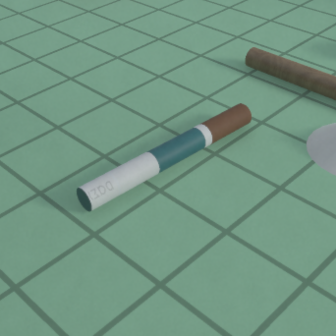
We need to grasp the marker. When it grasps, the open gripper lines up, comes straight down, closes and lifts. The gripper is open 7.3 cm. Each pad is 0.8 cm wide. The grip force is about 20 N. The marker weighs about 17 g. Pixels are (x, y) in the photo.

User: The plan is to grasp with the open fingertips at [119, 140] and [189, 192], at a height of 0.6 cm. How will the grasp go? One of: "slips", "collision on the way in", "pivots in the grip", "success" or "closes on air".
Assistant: success
